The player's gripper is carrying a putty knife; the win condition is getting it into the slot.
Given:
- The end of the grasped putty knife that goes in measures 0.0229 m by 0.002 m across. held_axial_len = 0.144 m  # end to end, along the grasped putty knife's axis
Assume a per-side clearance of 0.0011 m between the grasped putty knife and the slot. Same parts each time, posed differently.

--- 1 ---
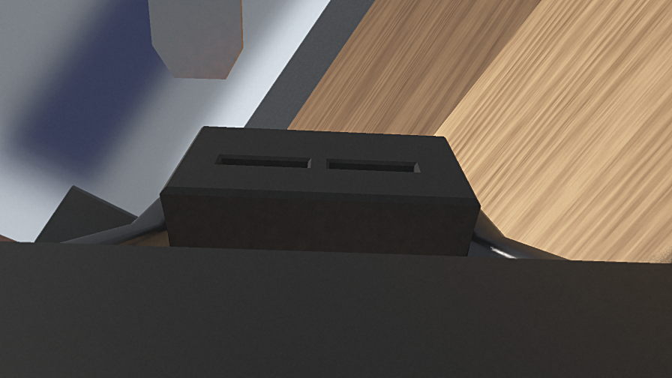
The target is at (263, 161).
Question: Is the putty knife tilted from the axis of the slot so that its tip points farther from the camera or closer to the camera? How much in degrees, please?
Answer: 18° closer
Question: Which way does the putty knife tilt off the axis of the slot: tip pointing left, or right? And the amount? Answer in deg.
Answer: 3° left
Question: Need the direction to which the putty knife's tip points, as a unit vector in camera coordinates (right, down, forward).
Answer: [-0.03, 0.96, 0.27]
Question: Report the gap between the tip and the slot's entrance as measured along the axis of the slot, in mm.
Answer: 21.7

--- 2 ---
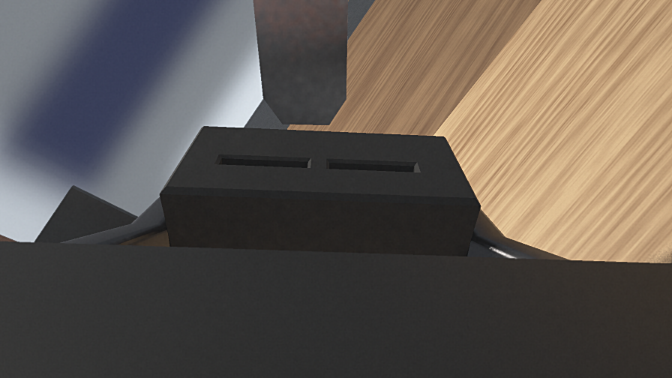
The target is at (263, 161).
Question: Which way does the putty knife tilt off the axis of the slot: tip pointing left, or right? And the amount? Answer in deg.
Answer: 3° right
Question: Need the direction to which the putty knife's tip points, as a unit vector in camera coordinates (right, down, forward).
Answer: [0.00, 0.83, 0.55]
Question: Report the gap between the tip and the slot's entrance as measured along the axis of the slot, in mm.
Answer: 9.2

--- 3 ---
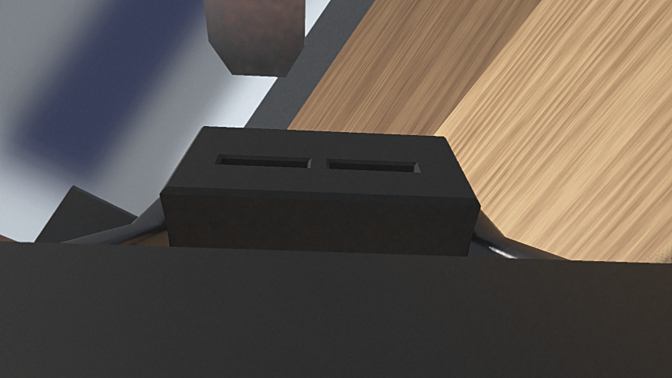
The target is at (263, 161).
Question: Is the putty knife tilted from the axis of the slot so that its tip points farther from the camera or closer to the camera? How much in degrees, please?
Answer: 0°
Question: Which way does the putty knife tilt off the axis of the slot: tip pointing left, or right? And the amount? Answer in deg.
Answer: 0°
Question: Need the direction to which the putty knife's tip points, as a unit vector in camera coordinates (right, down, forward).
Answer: [-0.05, 0.83, 0.55]
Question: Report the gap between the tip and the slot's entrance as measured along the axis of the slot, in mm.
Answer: 24.7

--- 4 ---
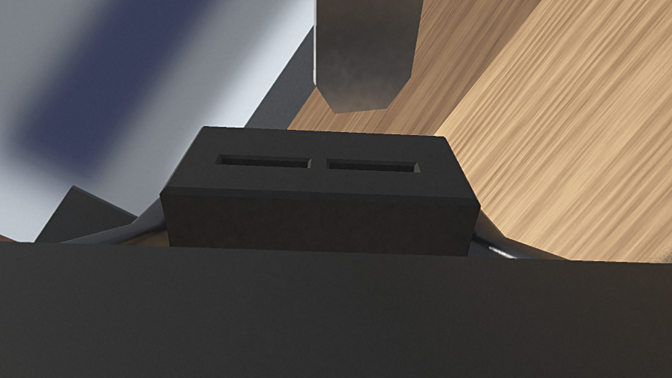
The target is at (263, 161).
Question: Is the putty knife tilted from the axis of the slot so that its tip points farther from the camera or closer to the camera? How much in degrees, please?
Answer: 7° farther
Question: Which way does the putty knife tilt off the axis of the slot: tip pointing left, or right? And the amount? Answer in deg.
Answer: 1° right
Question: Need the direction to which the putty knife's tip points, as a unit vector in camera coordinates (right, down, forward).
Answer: [-0.04, 0.76, 0.65]
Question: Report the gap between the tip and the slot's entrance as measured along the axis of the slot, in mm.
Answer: 19.9

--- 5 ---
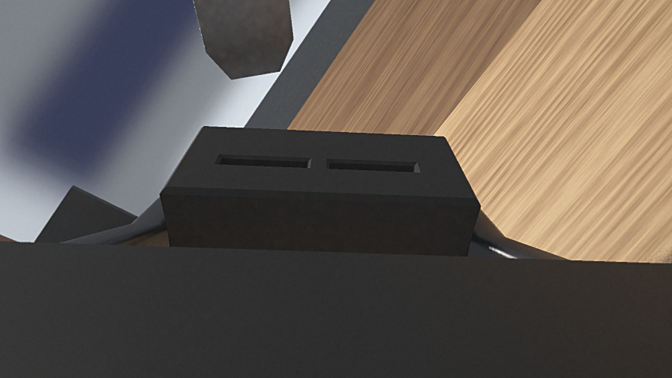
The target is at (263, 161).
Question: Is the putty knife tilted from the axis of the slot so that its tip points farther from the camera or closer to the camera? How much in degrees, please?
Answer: 1° closer
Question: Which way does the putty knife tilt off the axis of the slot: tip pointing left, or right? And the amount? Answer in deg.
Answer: 7° right
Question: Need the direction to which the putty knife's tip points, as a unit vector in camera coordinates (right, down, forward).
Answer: [0.07, 0.83, 0.55]
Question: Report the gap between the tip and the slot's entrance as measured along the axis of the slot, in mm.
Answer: 22.1

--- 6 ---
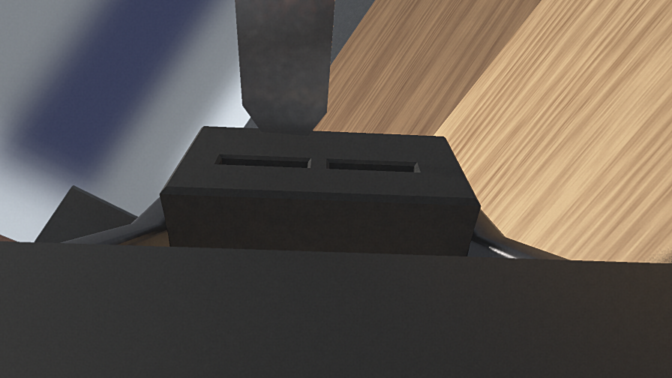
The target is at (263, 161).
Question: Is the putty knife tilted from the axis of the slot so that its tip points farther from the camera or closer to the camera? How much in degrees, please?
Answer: 5° farther
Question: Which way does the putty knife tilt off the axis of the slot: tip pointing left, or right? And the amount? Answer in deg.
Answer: 1° left
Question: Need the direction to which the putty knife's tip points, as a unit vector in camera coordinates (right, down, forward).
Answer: [-0.08, 0.78, 0.62]
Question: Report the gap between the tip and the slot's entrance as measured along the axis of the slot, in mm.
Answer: 7.2

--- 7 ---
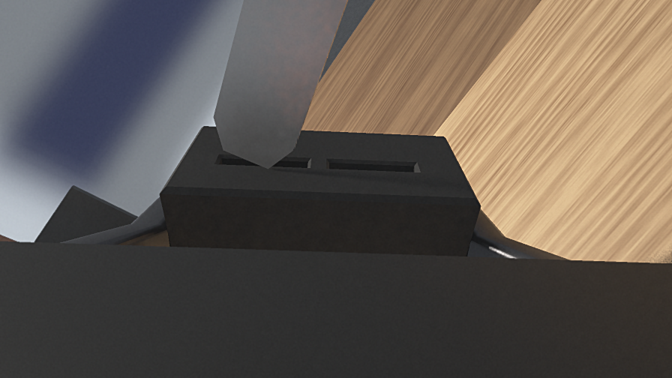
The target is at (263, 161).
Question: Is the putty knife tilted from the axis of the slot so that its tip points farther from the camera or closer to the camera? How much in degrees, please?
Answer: 4° closer
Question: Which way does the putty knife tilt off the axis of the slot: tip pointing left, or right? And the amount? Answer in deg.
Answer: 19° left
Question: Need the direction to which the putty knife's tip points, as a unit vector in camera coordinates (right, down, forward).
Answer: [-0.36, 0.84, 0.40]
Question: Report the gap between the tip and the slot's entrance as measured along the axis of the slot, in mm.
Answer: 2.1

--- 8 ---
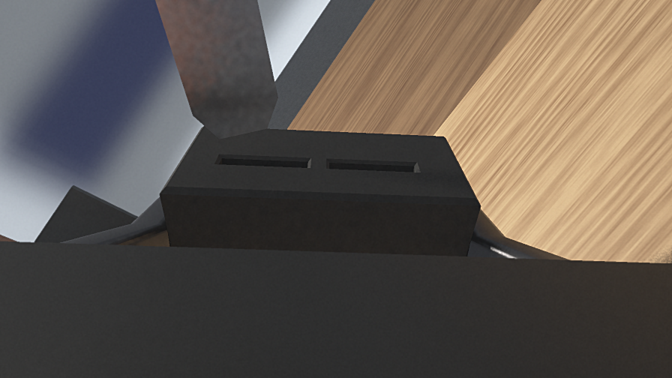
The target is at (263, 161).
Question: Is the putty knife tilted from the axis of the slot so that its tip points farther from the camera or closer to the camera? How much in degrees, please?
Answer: 7° closer
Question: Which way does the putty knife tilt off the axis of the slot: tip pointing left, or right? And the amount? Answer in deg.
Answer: 10° right
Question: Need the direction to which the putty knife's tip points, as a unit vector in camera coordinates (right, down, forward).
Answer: [0.14, 0.87, 0.48]
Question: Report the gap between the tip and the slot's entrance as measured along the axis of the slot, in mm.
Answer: 7.6
